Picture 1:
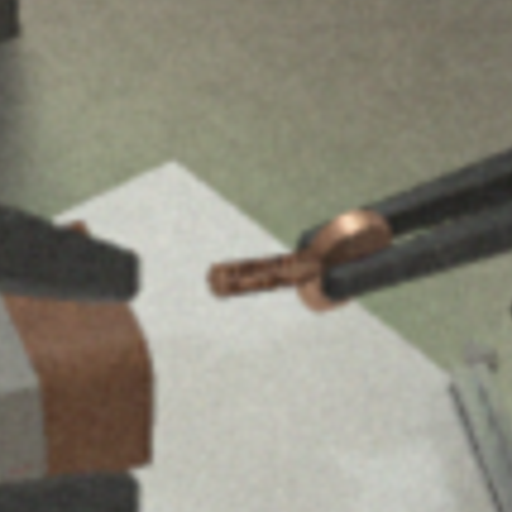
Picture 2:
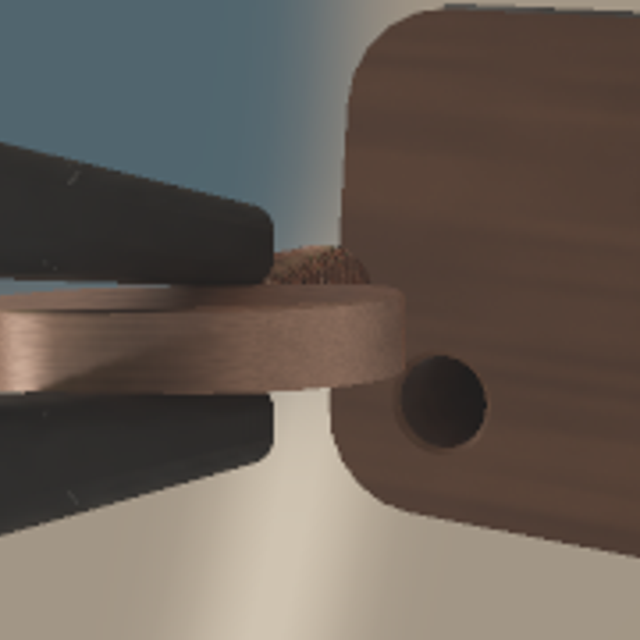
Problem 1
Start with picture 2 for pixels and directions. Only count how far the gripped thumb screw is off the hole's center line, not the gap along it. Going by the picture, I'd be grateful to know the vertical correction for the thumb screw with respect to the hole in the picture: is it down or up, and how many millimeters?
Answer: Down, 14.9 mm
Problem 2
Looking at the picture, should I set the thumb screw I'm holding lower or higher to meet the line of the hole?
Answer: lower
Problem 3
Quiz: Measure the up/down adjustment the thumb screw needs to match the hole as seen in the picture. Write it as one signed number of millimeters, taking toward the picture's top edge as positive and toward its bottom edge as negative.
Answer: -14.9 mm
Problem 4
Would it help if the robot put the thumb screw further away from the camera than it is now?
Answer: Yes
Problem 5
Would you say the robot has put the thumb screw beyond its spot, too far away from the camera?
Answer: No
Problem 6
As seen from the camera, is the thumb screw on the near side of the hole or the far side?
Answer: near
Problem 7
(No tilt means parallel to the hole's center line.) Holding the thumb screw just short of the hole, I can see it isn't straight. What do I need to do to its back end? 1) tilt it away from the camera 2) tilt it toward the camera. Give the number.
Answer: 1
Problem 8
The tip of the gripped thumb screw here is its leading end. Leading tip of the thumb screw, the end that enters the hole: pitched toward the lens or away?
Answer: Away
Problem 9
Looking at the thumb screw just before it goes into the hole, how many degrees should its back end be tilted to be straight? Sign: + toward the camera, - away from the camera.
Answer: -11°
